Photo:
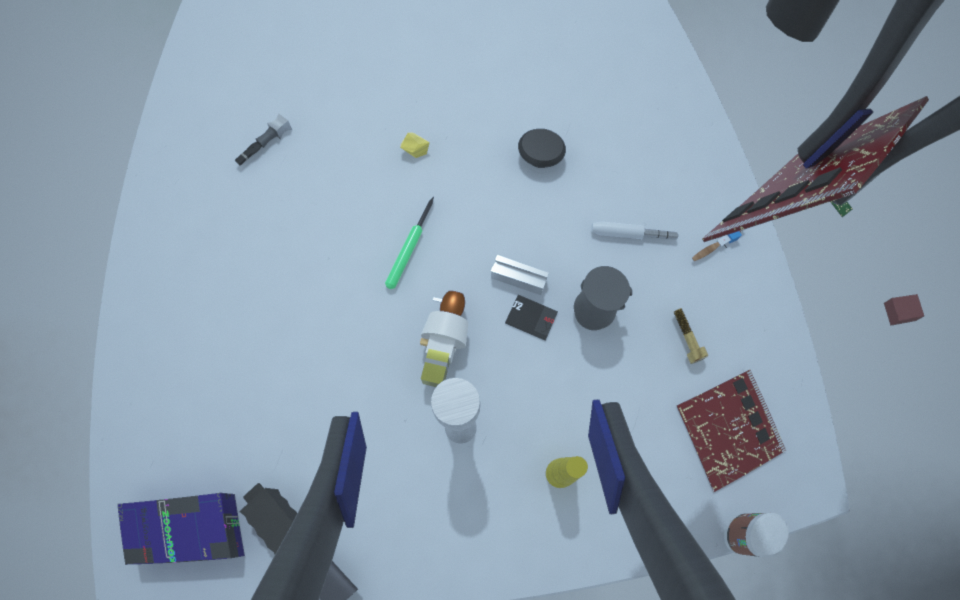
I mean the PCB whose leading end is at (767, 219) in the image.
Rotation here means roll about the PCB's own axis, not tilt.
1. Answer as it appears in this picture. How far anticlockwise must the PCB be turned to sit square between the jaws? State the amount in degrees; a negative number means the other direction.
+18
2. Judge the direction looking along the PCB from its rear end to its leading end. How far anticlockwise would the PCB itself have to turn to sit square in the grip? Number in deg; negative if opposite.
-18
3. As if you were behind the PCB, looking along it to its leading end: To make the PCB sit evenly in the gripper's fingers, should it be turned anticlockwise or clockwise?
Clockwise
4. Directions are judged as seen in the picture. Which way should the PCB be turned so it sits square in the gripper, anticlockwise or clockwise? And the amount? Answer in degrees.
Anticlockwise, 18°
